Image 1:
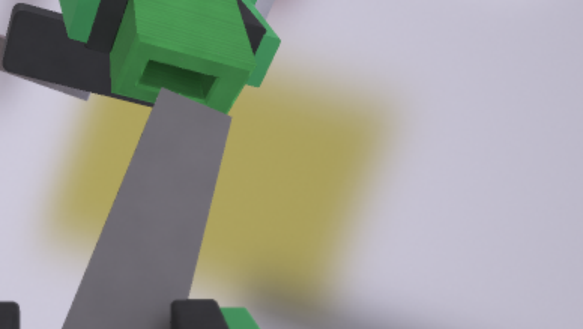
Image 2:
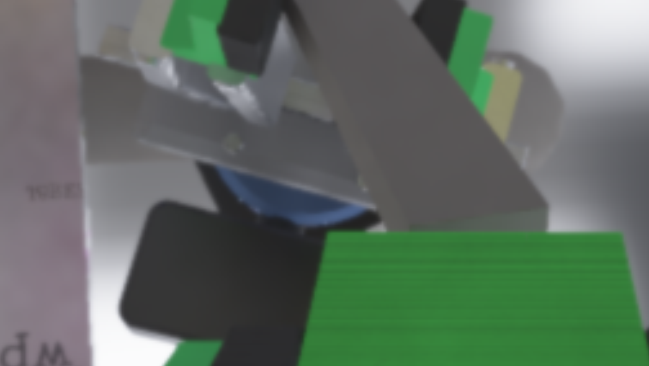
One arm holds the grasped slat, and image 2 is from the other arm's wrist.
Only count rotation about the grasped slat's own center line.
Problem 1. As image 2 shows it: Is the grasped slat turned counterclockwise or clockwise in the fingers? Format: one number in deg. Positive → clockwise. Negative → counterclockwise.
-17

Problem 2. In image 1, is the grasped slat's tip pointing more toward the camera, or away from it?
Away
